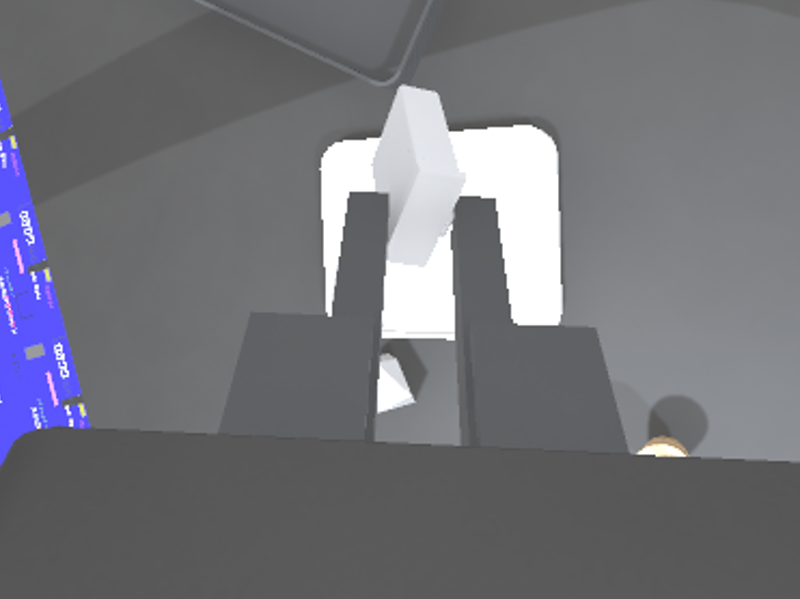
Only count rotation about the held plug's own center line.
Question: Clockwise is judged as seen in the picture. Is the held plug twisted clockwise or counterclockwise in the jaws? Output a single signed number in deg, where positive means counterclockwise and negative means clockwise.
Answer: -16
